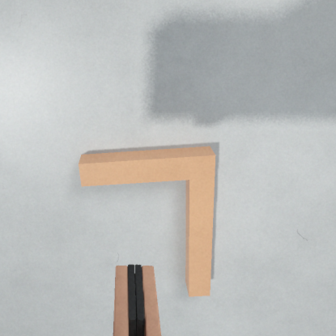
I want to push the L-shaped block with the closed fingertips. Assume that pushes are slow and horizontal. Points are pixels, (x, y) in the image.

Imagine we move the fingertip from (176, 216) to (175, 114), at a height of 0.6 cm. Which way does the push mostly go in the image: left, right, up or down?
up

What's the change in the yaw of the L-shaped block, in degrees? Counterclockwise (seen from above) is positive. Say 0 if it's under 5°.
0
